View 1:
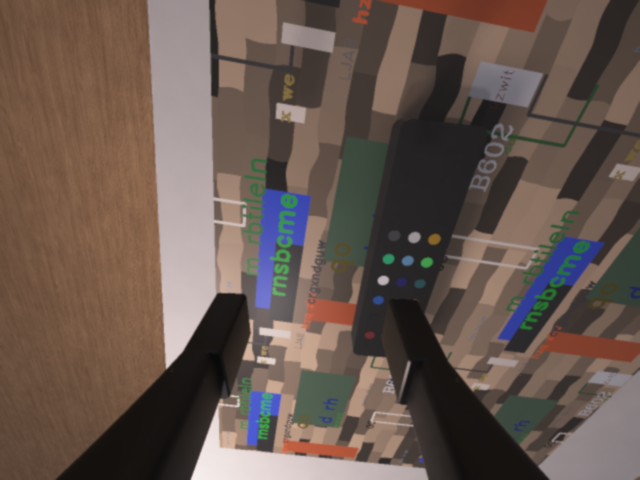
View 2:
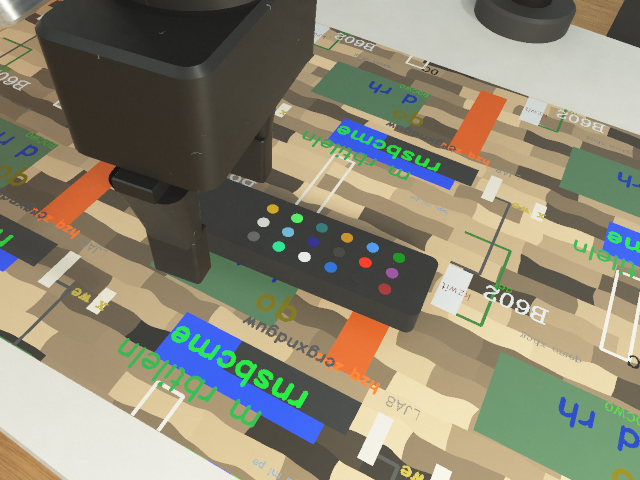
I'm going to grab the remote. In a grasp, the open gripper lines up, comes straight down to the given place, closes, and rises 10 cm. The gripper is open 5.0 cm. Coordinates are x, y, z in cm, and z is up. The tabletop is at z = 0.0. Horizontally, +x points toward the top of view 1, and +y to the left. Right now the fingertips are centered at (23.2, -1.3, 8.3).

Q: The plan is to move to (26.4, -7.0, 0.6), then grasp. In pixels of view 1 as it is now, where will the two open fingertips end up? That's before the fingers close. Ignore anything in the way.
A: (376, 180) and (462, 183)

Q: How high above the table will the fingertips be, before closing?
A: 0.6 cm

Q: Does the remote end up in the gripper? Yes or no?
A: Yes
